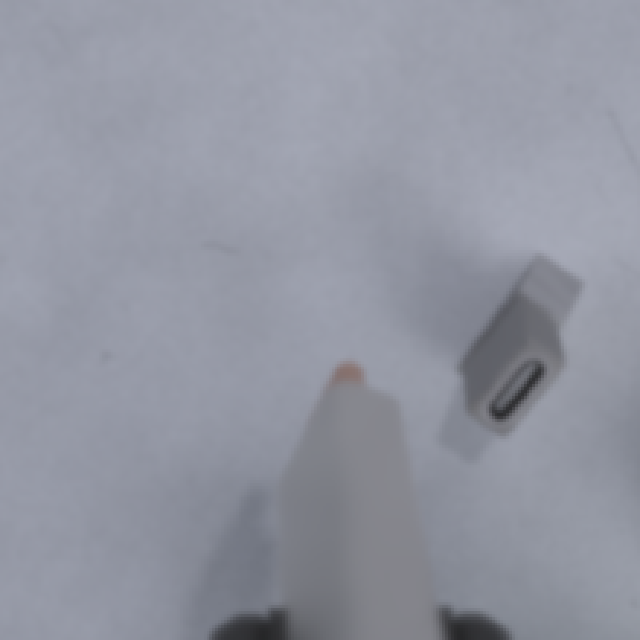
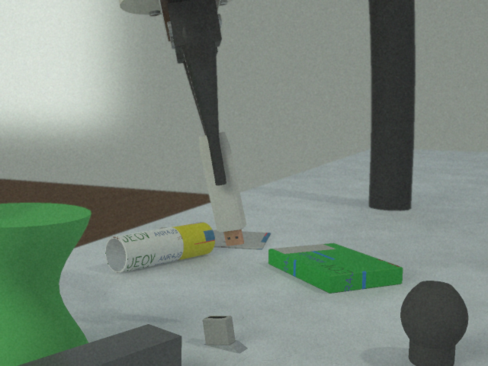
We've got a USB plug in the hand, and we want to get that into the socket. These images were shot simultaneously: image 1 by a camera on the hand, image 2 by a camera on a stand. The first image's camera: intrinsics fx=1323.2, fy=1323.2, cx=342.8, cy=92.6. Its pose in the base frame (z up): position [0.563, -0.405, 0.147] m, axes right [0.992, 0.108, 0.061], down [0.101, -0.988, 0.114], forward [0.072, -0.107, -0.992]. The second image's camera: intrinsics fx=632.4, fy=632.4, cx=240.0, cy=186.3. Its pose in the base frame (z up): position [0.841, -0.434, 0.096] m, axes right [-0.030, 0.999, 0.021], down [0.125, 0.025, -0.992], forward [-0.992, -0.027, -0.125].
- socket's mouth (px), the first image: [516, 390]
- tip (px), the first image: [334, 399]
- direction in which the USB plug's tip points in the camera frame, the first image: [-0.06, -0.33, 0.94]
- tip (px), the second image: [235, 244]
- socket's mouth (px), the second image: [217, 317]
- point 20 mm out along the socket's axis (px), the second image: [210, 268]
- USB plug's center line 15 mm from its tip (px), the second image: [228, 211]
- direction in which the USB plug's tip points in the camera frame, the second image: [0.20, 0.97, 0.14]
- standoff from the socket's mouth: 25.8 mm
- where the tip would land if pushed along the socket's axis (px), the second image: [243, 303]
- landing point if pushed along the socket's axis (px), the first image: [347, 280]

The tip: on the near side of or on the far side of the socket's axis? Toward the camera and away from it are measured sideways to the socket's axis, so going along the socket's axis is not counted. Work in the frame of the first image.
near side

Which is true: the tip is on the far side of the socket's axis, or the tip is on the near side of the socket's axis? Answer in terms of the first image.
near side

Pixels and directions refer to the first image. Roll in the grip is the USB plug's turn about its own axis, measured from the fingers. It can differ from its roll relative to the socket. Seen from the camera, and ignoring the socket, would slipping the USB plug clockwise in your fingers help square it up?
No

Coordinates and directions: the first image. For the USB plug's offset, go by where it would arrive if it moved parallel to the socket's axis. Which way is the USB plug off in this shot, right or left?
It's off to the left.

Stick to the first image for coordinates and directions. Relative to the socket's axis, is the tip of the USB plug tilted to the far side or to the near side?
near side

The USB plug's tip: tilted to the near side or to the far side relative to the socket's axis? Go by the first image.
near side

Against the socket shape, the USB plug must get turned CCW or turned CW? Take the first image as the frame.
CW

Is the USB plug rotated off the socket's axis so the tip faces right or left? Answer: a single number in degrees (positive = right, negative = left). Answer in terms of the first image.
-6
